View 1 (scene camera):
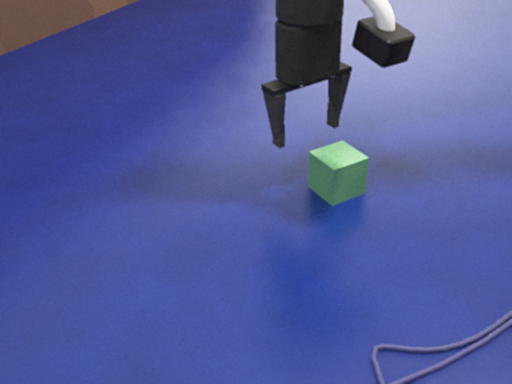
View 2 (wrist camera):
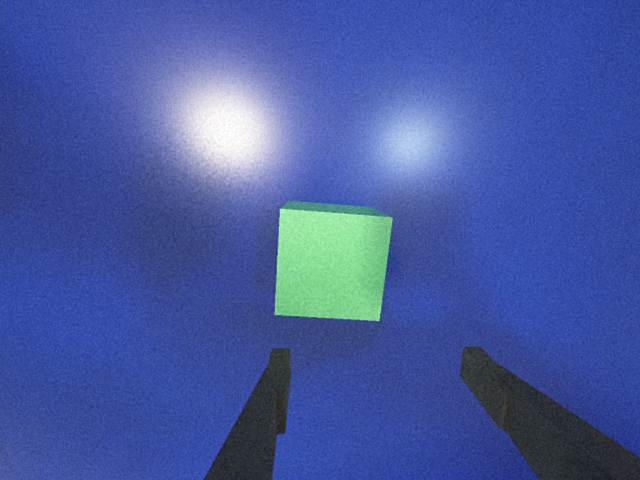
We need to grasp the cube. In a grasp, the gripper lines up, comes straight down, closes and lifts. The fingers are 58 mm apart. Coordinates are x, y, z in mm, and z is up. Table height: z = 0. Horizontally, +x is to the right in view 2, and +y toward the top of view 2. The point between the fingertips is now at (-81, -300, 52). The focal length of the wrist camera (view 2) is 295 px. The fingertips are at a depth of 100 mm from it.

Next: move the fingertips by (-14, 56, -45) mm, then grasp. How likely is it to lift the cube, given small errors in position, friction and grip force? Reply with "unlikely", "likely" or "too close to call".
unlikely

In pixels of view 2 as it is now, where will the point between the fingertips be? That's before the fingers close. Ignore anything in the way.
(329, 190)

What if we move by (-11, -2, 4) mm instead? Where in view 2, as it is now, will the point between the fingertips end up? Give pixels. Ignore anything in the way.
(346, 376)

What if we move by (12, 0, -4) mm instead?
(407, 354)

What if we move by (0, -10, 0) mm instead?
(375, 387)
